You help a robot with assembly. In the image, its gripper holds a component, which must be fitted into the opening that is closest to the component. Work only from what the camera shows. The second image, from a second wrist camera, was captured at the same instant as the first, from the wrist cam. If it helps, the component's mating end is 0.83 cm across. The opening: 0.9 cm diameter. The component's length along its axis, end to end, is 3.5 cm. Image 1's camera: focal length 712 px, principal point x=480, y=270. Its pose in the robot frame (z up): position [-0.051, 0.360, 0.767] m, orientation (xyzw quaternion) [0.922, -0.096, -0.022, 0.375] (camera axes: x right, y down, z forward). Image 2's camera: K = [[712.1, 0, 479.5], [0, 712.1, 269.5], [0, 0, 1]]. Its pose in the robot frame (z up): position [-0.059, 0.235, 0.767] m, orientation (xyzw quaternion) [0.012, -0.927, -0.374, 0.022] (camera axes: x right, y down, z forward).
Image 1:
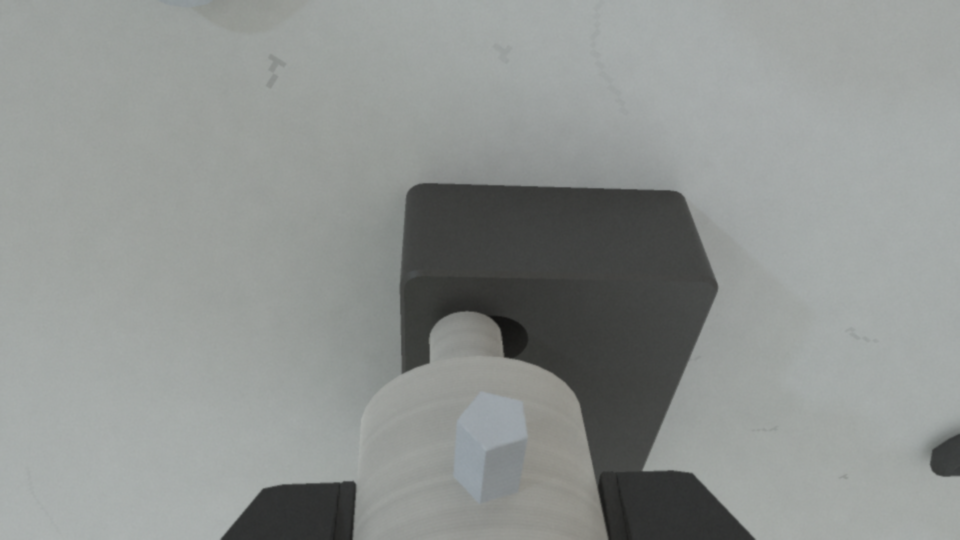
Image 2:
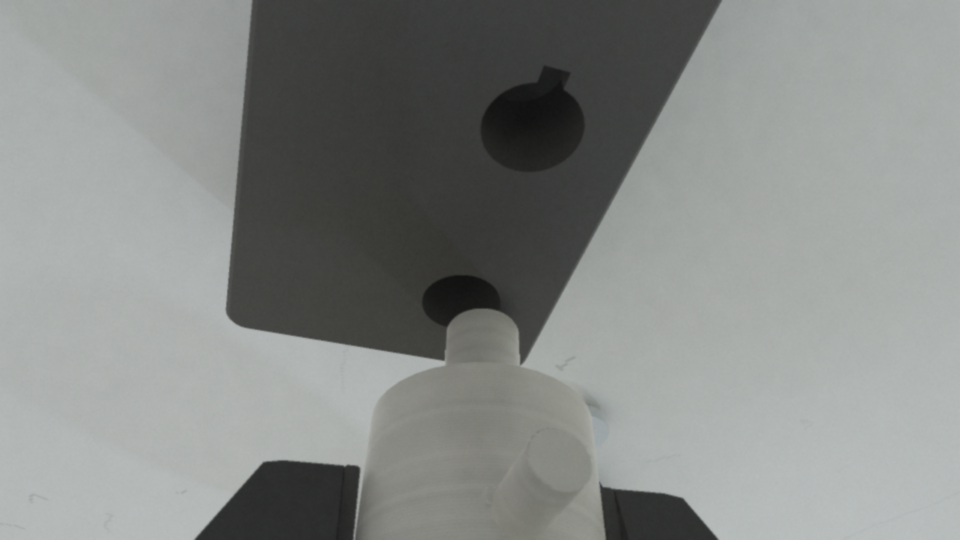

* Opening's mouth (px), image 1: x=491, y=340
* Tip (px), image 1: x=465, y=335
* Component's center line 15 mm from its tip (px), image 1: x=472, y=444
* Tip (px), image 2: x=482, y=331
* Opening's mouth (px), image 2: x=461, y=302
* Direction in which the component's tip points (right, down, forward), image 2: [0.01, -0.71, 0.70]
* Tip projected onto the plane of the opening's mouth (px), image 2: x=482, y=322
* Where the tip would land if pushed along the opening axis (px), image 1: x=465, y=326
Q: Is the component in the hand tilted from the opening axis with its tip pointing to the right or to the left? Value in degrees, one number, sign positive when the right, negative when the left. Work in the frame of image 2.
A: 3
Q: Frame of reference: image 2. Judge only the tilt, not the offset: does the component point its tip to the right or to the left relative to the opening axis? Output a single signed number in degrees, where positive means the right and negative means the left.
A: 3
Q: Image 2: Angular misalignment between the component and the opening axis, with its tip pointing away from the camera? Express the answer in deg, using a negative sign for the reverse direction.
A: -1
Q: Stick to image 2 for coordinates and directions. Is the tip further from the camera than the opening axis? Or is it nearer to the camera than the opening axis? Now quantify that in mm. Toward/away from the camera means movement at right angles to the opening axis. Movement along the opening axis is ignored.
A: 3.4 mm further
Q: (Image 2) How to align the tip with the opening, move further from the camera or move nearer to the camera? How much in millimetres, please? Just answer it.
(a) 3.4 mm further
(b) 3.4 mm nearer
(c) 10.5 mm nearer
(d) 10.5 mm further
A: b
